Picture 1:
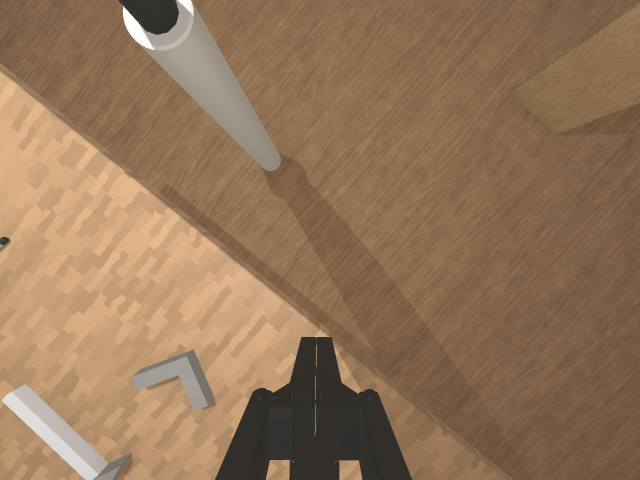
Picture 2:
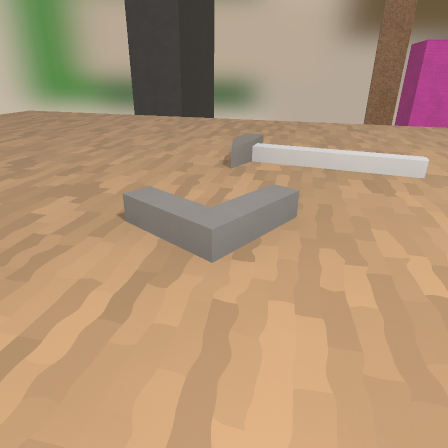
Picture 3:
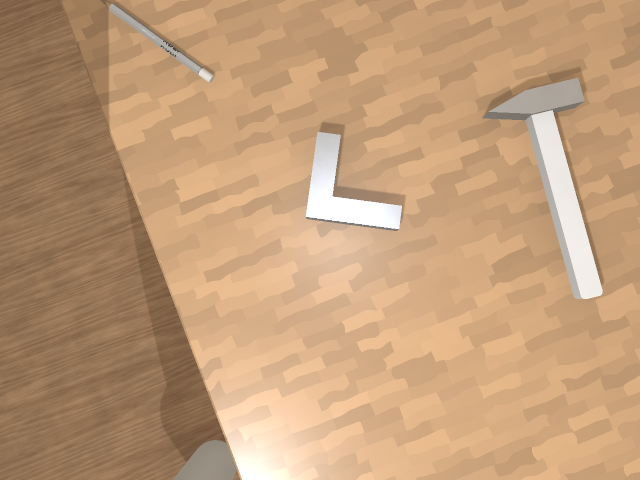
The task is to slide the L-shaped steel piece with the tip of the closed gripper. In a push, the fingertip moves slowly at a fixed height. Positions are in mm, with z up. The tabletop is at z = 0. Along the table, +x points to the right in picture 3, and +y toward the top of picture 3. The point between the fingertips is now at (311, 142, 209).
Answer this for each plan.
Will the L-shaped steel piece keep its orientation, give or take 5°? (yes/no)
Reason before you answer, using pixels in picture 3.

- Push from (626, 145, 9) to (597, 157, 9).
Center of mass: (341, 193)
Path: (419, 224) to (386, 211)
The line of the push goes through the center of mass.
That leaves almost no lever to turn it.
Answer: yes
